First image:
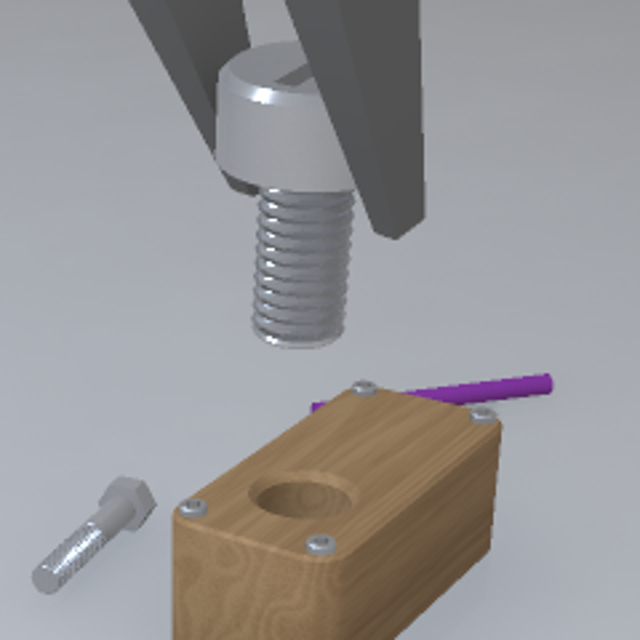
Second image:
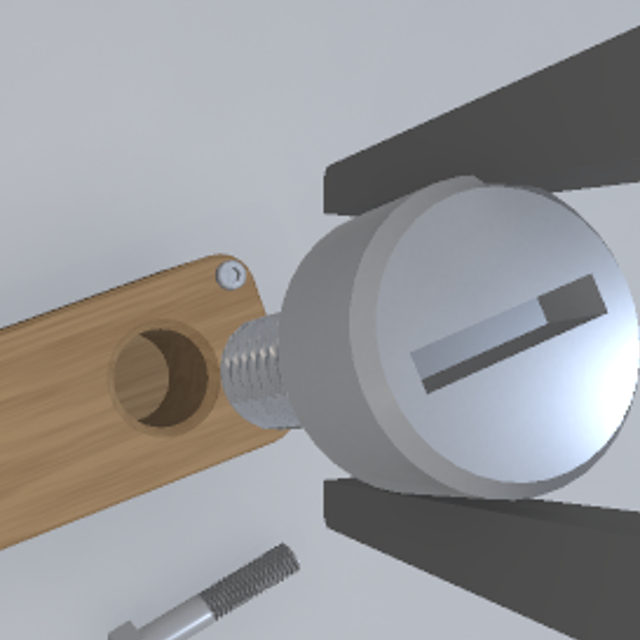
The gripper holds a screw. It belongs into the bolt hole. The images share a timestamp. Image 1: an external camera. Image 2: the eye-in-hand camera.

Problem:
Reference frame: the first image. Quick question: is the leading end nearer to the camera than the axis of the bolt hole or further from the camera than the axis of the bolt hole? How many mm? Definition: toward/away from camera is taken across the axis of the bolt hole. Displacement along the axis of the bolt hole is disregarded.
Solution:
Nearer, 4 mm

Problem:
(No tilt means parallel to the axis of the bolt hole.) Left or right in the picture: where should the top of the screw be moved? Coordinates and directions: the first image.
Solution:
Left

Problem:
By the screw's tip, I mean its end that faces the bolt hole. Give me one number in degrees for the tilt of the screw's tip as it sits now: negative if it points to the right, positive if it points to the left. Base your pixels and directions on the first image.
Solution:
+2°

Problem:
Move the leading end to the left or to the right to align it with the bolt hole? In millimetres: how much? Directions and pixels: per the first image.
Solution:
Right, 3 mm

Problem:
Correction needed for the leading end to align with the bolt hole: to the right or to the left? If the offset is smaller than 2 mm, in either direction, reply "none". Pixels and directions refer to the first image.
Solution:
Right

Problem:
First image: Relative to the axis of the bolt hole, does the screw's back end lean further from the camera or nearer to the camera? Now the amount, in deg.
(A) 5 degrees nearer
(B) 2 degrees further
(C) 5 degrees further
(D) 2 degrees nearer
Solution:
A
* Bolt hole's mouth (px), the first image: [304, 493]
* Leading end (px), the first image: [297, 330]
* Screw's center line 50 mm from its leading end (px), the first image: [313, 103]
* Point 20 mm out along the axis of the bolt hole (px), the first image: [308, 412]
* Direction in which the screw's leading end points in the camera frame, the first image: [0.03, 0.84, 0.54]
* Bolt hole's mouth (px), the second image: [164, 378]
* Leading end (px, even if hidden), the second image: [271, 373]
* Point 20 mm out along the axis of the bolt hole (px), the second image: [198, 378]
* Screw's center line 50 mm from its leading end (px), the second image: [466, 339]
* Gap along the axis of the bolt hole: 41 mm
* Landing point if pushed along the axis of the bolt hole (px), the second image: [186, 373]
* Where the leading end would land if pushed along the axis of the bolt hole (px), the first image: [290, 501]

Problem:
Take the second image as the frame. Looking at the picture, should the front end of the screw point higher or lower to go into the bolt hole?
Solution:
higher

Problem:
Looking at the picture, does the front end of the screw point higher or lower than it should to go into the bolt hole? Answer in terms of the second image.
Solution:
lower
